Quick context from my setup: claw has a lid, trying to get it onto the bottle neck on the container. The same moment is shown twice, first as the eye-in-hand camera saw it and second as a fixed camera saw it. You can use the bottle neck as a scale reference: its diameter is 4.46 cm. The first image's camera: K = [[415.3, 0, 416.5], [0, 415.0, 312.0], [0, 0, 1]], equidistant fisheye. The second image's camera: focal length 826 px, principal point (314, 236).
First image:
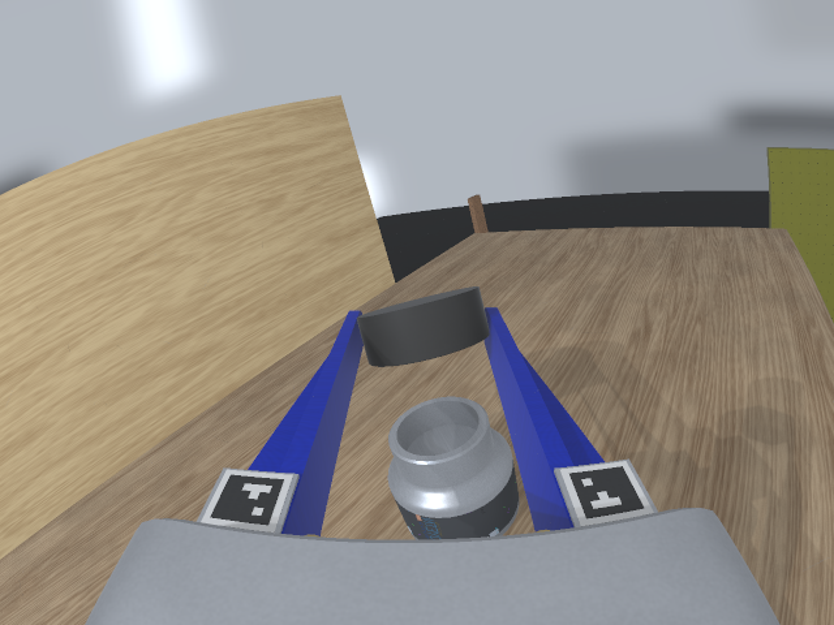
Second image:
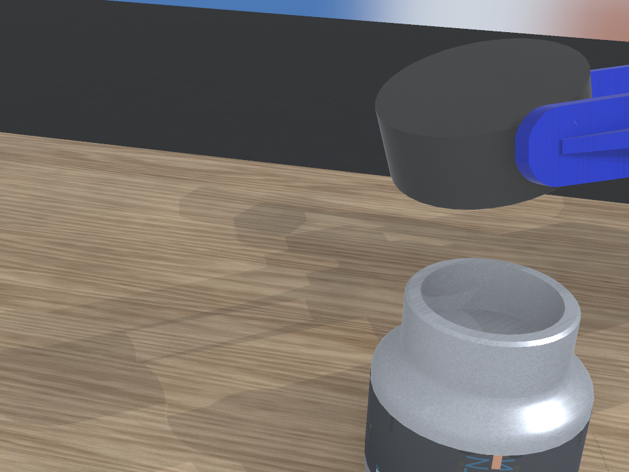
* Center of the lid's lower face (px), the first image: (429, 347)
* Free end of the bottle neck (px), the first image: (437, 426)
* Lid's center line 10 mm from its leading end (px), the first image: (422, 323)
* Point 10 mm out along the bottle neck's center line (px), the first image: (431, 408)
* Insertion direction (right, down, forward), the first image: [0.25, 0.89, 0.38]
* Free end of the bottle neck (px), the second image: (491, 296)
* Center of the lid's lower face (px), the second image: (489, 153)
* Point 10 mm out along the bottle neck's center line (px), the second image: (496, 261)
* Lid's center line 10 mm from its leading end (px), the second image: (484, 116)
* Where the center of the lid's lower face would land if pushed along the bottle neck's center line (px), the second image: (471, 287)
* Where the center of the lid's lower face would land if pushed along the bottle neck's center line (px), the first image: (449, 420)
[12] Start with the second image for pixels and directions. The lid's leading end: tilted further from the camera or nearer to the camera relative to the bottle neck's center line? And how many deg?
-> 11.8 degrees further
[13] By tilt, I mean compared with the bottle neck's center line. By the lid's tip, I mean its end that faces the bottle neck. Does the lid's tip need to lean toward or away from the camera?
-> It needs to lean toward the camera.
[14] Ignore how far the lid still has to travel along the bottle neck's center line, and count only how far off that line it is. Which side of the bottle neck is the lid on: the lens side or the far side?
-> the far side
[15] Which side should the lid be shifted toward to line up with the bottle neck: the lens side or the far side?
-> the lens side
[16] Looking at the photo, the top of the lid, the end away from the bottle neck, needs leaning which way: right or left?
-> right
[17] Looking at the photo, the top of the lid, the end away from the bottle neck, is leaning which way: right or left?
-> left
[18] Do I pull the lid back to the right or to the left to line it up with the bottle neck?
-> right
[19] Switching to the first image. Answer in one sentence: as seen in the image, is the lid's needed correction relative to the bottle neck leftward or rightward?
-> Its needed correction is leftward.
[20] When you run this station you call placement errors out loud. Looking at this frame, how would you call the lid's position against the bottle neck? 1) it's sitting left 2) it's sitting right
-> 2
